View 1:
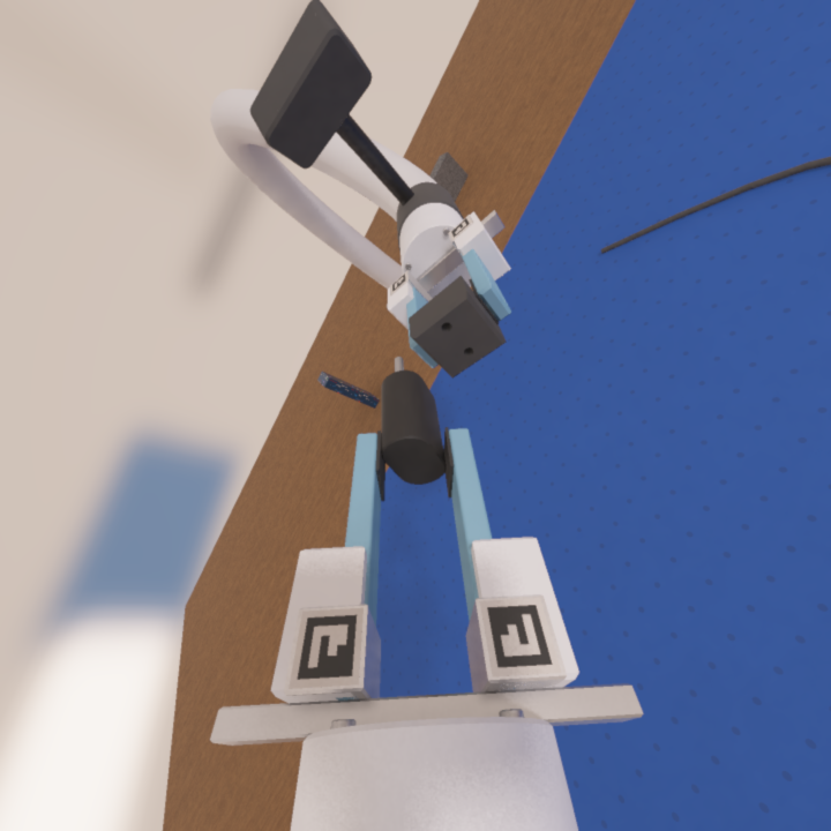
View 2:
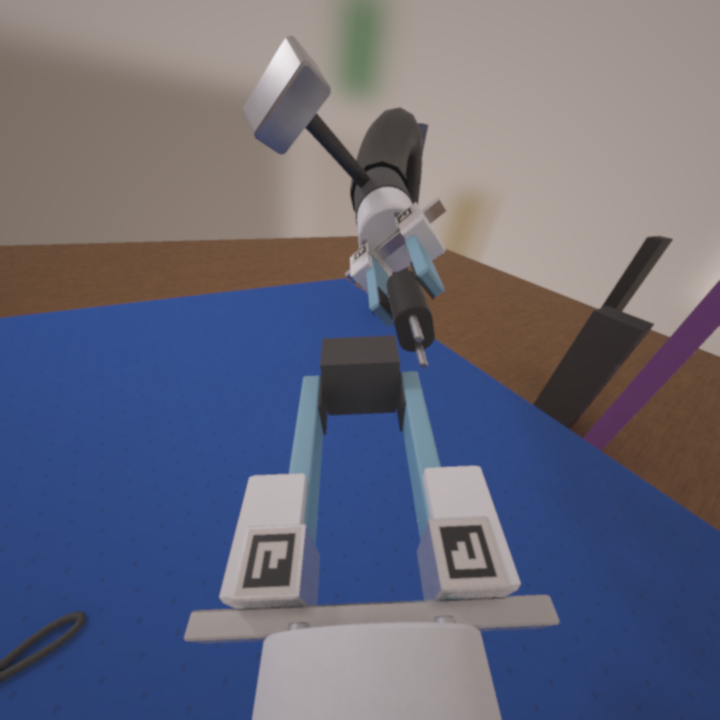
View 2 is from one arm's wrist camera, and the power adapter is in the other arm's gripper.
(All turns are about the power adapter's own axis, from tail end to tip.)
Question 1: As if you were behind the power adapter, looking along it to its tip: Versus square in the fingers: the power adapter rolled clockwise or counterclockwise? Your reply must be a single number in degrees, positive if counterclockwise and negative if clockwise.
25
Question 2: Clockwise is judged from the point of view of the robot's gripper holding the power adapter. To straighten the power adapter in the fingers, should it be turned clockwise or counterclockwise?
Clockwise
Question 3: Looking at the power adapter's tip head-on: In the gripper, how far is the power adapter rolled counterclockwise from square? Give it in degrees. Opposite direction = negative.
-25
